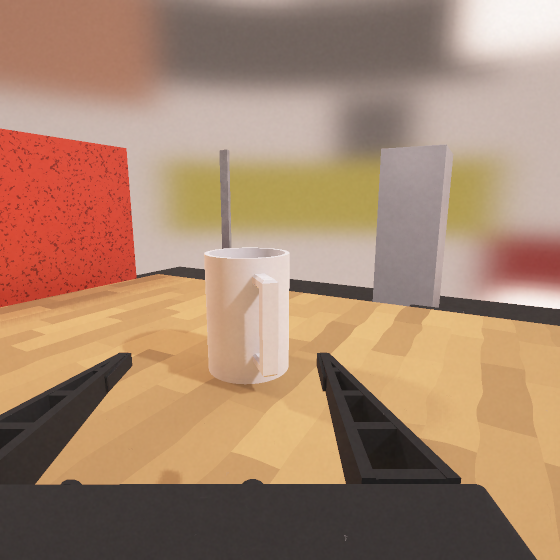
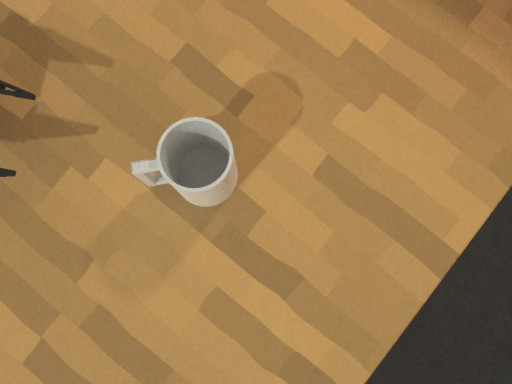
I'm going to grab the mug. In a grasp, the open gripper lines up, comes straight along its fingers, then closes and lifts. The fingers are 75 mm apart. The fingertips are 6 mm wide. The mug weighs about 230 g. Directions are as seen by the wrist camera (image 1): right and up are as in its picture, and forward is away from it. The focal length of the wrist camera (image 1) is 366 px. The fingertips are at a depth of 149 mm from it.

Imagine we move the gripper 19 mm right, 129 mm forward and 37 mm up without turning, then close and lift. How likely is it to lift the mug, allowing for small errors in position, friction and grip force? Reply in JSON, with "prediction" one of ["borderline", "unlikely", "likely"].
{"prediction": "borderline"}
